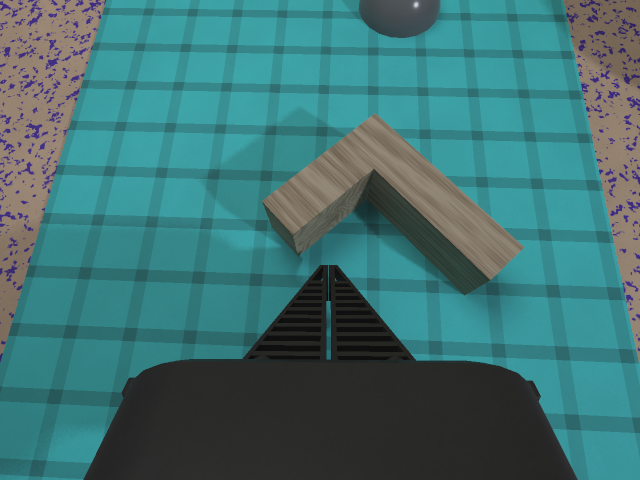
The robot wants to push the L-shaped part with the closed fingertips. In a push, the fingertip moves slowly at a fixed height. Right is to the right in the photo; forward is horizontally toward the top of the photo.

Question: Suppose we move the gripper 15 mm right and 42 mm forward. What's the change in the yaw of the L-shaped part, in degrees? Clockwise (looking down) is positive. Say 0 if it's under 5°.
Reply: 12

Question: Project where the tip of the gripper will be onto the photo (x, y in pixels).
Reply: (359, 182)

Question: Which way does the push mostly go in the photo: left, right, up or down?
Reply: up

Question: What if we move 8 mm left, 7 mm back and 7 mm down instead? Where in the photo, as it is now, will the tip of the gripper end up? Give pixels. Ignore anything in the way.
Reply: (309, 289)

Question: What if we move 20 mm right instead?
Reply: (376, 269)

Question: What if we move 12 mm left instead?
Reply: (300, 269)

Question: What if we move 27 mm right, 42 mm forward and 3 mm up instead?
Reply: (387, 179)

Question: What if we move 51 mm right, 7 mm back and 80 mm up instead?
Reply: (550, 209)
